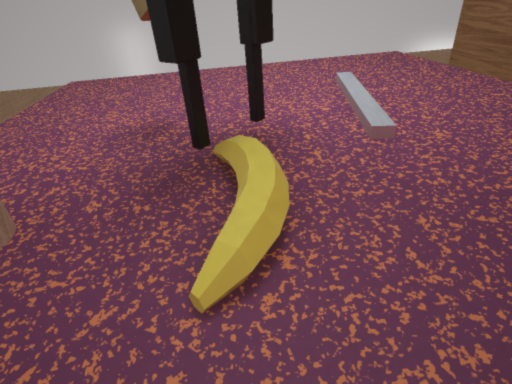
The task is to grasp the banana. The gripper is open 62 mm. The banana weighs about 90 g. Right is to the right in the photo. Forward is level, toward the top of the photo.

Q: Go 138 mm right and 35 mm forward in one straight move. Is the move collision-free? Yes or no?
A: No
